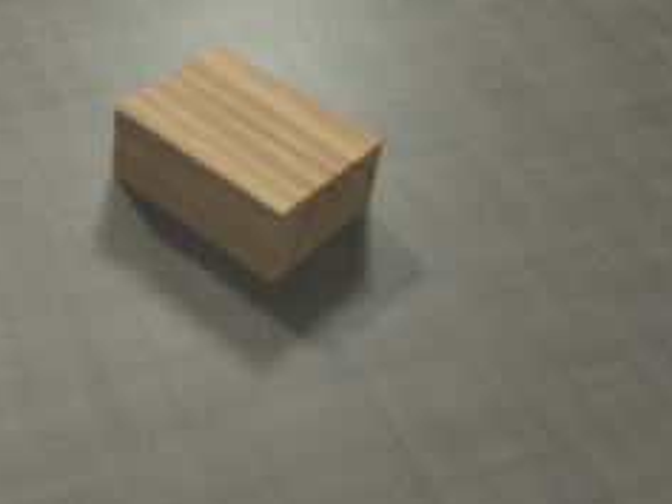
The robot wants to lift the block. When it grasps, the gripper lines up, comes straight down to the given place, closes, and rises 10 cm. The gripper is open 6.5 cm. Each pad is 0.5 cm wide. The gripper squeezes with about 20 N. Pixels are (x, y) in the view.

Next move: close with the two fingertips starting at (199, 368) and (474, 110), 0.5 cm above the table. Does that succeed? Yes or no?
No
